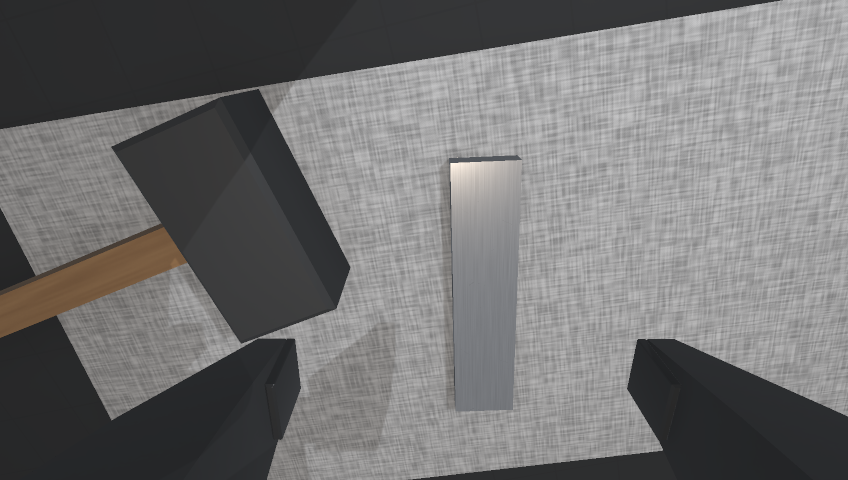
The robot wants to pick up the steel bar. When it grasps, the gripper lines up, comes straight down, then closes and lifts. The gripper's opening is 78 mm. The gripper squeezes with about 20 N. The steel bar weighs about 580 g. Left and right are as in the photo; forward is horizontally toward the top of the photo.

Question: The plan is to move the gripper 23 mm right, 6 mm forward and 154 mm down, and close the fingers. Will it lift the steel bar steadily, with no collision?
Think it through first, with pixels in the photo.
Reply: Open fingertips: (411, 176) and (555, 176)
Their height above the table: 4 mm
Way in: clear.
The fingers overlap it by 8 mm from their tips.
Width at the pads: 37 mm
Once gripped, the pads press on it head-on.
Weight: about 580 g
Center of mass: (483, 295), 72 mm horizontally from the middle of where it's gripped
That's more twist than the pads can resist.
Answer: No.

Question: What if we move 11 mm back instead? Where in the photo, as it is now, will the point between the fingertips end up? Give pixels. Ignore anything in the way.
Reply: (463, 400)

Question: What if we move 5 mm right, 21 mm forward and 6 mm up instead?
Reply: (497, 297)

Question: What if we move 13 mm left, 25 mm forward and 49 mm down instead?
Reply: (413, 200)
